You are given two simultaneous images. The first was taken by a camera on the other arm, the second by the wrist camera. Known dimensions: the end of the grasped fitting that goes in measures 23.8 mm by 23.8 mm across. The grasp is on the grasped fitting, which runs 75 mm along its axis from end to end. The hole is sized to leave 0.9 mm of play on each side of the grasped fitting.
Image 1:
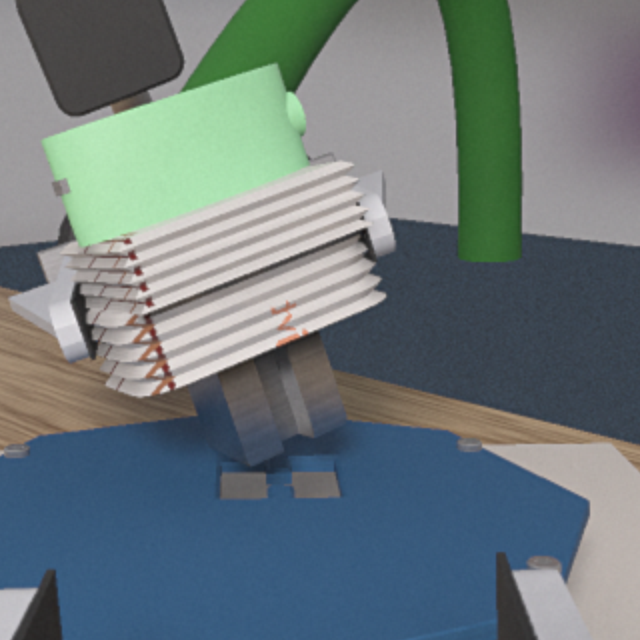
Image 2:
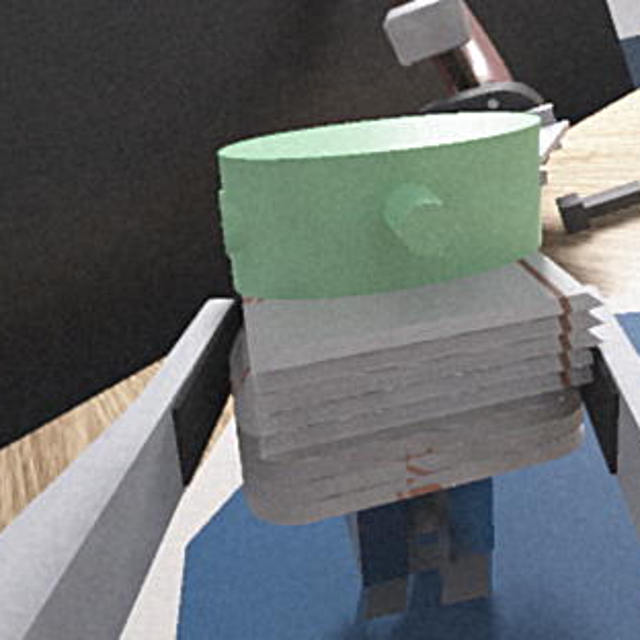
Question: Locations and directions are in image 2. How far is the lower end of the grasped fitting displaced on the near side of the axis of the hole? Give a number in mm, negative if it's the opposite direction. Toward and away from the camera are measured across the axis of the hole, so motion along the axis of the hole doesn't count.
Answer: +2
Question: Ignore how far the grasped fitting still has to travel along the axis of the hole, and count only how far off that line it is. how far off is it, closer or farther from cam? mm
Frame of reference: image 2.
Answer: closer, 2 mm
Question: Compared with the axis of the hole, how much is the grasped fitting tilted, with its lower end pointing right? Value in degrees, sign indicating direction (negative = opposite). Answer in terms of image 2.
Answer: -16
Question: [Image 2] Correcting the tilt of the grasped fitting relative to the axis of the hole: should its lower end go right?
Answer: Yes
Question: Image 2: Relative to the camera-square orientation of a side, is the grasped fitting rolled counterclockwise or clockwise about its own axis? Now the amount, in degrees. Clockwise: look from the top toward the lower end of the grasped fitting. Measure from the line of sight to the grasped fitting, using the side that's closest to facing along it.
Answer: Counterclockwise, 14°
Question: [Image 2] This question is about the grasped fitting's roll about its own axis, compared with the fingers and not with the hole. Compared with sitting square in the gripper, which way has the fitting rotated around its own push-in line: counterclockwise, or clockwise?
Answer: It has rotated counterclockwise, by 17 degrees.
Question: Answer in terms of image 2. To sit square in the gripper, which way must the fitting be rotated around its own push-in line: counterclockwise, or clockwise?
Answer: It must be rotated clockwise, by 17 degrees.
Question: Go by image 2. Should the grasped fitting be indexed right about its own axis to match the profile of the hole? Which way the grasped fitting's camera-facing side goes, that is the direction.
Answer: No
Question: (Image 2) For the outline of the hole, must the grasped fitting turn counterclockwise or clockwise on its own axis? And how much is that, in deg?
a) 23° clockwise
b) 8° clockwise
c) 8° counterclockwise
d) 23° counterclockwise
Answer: a
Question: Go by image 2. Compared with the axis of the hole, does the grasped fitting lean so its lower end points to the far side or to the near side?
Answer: Far side
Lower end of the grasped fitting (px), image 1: (277, 437)
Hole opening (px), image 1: (279, 475)
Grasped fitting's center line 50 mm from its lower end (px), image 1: (202, 218)
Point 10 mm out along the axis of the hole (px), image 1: (279, 431)
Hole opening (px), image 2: (425, 547)
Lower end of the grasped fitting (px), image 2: (410, 522)
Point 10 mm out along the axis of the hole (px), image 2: (407, 504)
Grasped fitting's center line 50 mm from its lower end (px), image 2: (396, 277)
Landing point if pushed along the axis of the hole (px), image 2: (425, 556)
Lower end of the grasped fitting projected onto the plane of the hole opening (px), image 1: (278, 472)
